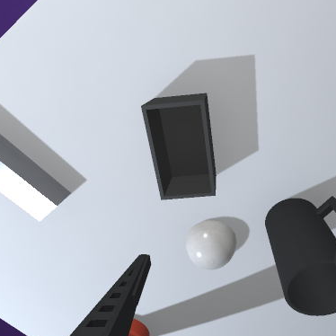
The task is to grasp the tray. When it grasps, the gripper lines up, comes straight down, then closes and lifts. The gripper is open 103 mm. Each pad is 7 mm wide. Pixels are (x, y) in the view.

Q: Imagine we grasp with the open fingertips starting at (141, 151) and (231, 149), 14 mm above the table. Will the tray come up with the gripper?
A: Yes.
